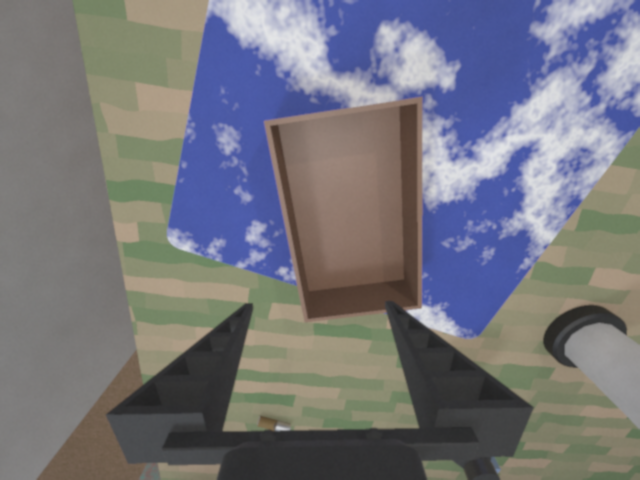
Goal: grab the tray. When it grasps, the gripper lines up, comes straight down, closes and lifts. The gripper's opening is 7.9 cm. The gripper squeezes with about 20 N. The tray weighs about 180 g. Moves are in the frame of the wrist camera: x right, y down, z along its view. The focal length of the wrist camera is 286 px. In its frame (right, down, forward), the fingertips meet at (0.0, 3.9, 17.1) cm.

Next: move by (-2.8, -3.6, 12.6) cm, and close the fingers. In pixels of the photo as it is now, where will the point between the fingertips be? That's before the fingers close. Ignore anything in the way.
(293, 243)

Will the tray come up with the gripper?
Yes
